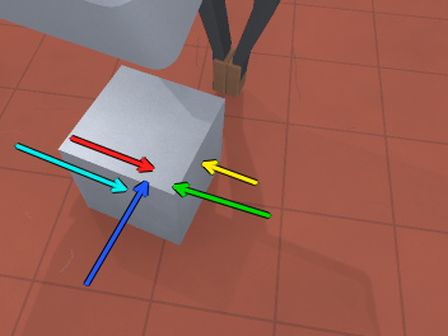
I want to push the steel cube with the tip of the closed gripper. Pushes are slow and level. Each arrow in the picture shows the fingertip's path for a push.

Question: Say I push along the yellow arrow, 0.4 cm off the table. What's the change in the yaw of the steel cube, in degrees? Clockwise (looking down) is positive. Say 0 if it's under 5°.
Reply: -20
